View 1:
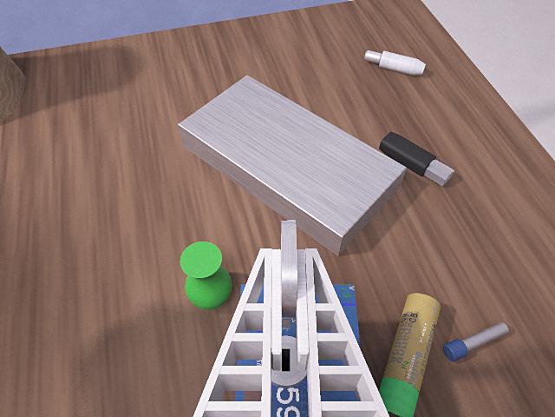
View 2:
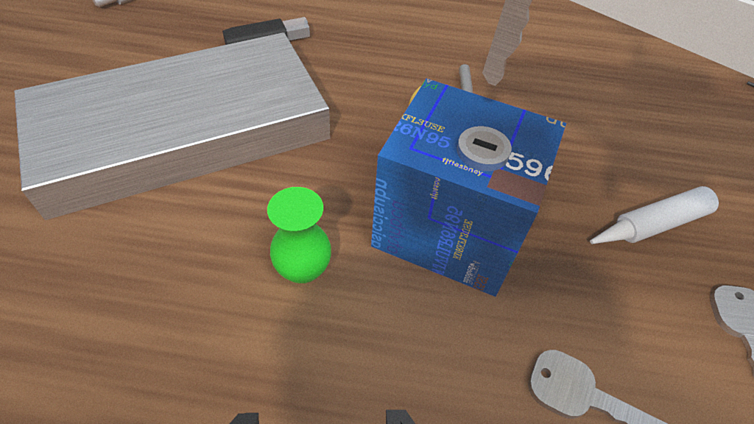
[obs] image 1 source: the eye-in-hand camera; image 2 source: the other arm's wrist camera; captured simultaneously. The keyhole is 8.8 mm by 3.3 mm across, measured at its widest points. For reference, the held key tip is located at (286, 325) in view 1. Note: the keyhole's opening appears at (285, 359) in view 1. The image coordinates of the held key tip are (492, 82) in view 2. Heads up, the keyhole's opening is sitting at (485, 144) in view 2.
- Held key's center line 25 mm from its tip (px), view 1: (287, 298)
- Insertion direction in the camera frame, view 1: [0.00, 0.57, 0.82]
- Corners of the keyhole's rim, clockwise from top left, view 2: (474, 137), (497, 145), (495, 151), (472, 143)
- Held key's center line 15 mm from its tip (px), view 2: (506, 42)
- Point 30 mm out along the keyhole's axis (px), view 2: (505, 78)
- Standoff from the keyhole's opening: 27.4 mm
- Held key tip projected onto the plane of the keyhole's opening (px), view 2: (475, 142)
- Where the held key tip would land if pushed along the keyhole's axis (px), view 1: (285, 351)

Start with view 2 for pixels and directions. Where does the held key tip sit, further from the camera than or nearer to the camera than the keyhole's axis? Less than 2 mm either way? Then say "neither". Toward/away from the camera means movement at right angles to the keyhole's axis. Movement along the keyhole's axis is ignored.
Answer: neither

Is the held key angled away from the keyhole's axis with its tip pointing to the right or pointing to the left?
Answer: Left

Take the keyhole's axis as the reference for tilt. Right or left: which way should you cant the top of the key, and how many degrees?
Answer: Left, 3 degrees

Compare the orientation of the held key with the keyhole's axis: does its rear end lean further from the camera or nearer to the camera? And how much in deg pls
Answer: 0°
